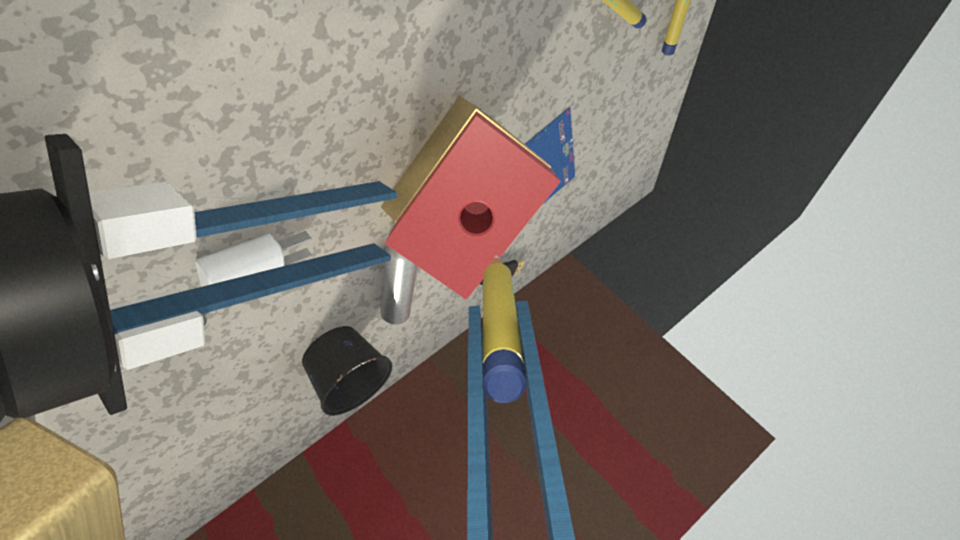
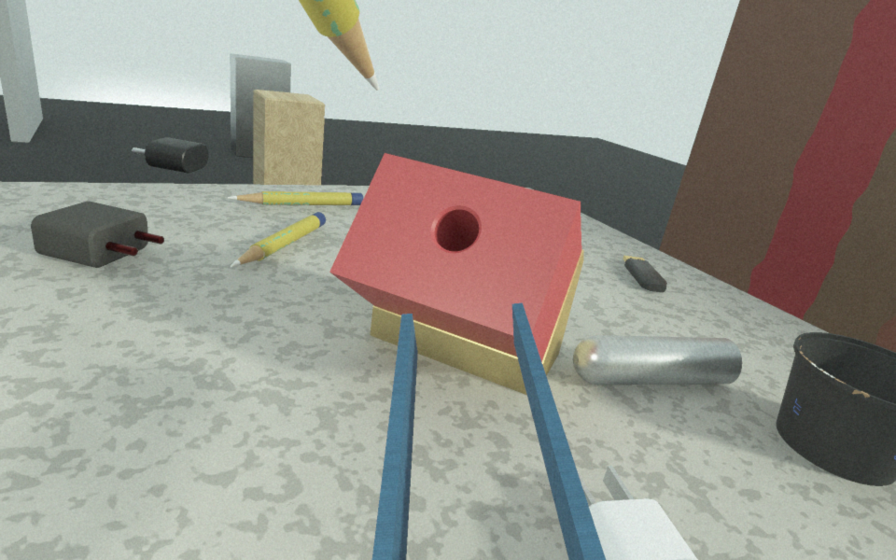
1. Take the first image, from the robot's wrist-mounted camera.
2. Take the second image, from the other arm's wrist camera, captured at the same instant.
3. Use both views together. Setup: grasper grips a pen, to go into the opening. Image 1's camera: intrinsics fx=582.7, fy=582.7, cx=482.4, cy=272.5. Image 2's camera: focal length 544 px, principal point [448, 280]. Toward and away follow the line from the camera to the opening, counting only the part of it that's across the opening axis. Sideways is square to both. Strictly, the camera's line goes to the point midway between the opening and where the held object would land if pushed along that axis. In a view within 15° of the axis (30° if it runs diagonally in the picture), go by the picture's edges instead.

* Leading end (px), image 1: [496, 256]
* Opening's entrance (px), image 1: [476, 218]
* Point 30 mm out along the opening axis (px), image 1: [476, 234]
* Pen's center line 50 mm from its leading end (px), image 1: [499, 306]
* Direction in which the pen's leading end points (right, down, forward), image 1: [0.00, -0.32, 0.95]
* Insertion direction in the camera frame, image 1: [-0.01, -0.32, 0.95]
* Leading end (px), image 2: [377, 88]
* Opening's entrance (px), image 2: [455, 229]
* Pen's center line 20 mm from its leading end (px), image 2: [343, 27]
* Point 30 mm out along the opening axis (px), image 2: [433, 189]
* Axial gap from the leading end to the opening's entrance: 69 mm
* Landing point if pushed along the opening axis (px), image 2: [446, 212]
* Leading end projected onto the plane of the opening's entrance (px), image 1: [491, 215]
